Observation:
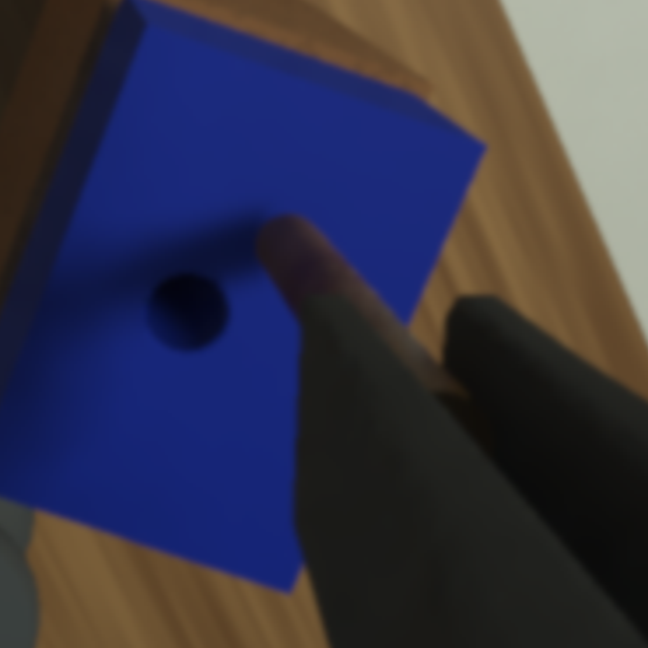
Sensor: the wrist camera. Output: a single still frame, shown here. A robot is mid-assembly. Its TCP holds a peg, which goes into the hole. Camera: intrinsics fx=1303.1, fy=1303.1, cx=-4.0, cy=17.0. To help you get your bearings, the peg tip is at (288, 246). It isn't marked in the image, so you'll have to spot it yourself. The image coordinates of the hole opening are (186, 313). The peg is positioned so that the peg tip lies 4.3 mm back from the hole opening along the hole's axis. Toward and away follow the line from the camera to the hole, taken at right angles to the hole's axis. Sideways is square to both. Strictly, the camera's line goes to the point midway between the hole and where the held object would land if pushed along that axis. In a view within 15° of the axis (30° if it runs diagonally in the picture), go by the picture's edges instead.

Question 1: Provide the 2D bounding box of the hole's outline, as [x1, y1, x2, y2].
[145, 274, 228, 352]

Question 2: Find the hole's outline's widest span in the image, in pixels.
83 px

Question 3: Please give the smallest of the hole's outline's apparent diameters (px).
78 px

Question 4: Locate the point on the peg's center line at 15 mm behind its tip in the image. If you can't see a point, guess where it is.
(319, 287)

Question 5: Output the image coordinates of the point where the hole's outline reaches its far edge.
(204, 348)

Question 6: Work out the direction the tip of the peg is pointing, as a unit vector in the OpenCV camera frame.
[0.05, -0.05, 1.00]

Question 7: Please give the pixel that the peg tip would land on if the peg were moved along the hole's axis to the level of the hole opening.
(279, 231)

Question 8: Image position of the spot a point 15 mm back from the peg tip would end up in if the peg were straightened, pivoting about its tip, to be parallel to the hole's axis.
(327, 307)

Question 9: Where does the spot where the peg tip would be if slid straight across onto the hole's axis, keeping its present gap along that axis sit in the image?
(193, 330)

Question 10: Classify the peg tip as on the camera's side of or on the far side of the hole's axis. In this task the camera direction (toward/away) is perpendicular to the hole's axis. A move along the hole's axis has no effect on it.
camera's side

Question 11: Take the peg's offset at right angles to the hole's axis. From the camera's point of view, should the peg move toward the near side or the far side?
Toward the far side.

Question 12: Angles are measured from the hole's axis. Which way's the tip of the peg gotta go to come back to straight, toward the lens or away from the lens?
Toward

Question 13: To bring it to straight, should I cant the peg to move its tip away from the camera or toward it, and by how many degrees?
Tip toward the camera, 7°
